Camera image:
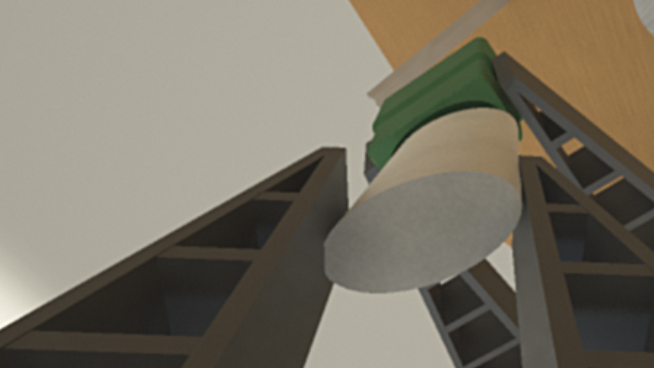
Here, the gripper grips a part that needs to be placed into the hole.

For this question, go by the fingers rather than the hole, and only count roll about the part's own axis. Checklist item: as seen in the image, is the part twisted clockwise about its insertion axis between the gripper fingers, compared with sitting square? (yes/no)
No
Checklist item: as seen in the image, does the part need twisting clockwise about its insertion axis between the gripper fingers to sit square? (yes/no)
Yes
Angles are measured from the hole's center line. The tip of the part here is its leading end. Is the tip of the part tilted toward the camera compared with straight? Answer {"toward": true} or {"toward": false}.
{"toward": false}
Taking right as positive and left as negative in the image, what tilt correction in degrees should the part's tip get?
-3.8°
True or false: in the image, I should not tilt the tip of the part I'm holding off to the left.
False
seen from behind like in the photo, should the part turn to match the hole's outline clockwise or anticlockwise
anticlockwise
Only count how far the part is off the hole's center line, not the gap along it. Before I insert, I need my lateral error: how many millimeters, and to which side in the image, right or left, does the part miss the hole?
2.6 mm, right
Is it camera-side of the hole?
Yes.
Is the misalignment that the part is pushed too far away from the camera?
No
